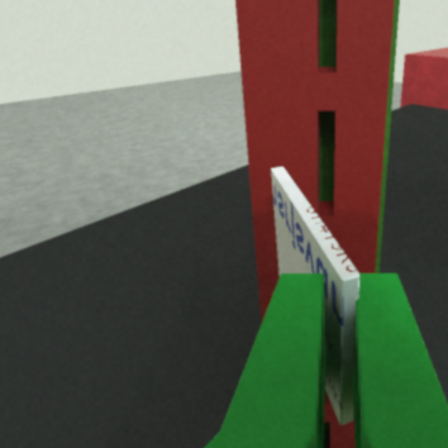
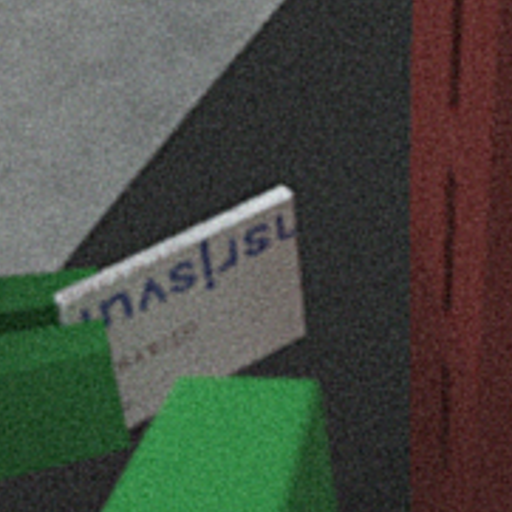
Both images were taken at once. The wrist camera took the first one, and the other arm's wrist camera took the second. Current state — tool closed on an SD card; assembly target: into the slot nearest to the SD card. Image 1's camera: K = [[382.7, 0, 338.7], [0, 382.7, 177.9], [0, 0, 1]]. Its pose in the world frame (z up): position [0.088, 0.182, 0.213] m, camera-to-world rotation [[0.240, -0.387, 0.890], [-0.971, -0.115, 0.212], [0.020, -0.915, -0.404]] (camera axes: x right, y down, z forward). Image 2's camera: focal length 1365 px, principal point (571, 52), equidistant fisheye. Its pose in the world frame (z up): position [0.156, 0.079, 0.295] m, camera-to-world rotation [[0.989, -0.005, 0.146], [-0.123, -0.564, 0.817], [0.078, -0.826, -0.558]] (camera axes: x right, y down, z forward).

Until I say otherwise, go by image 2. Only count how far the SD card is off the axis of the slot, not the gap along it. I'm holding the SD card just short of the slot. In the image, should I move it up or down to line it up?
down

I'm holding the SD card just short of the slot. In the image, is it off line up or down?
up

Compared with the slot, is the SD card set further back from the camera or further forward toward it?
Further back

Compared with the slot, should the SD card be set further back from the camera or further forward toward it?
Further forward

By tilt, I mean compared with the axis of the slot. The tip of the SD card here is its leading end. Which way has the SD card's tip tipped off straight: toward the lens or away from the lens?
Away from the lens, by 16°.

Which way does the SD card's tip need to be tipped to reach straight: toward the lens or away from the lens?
Toward the lens, by 16°.

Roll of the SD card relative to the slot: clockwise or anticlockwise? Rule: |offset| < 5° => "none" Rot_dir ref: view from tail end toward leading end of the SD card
none
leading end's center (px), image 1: (280, 225)
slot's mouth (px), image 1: (326, 166)
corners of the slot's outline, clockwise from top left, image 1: (317, 110), (335, 110), (333, 216), (317, 216)
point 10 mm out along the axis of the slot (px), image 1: (324, 185)
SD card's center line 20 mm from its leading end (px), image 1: (316, 293)
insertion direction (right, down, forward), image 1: [0.00, -0.40, 0.91]
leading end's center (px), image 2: (295, 262)
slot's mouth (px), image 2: (449, 250)
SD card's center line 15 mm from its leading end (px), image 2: (196, 312)
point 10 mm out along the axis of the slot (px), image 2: (371, 265)
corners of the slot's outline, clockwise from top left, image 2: (446, 160), (456, 180), (451, 333), (442, 312)
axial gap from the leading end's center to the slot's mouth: 18.1 mm
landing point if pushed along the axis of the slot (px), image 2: (430, 238)
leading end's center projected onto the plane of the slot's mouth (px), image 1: (291, 185)

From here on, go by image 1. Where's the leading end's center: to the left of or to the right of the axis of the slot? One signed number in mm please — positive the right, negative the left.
-7.0

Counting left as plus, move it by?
-7.0 mm
